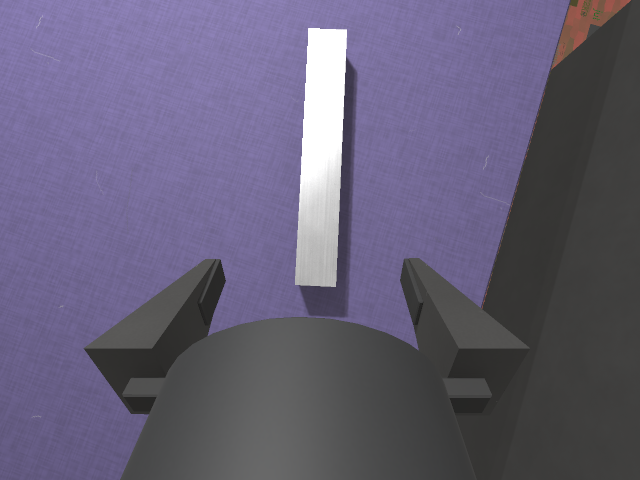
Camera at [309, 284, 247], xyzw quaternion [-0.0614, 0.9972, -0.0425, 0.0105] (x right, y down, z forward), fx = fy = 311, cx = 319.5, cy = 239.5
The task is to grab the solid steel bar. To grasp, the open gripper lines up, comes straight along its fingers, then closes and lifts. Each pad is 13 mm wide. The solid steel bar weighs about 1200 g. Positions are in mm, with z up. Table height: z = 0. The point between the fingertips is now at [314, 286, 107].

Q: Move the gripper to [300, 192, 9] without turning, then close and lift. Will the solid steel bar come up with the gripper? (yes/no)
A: yes

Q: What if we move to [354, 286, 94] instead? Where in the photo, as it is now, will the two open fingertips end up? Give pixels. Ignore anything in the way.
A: [153, 259] and [314, 259]

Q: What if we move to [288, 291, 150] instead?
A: [259, 296] and [521, 296]

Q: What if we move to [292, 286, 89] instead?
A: [277, 274] and [436, 274]

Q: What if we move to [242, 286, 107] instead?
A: [383, 290] and [565, 289]

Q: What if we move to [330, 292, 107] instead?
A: [187, 278] and [364, 278]

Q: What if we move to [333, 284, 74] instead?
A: [210, 261] and [353, 260]

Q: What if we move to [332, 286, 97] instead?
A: [193, 264] and [359, 264]

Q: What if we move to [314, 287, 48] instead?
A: [253, 270] and [378, 269]
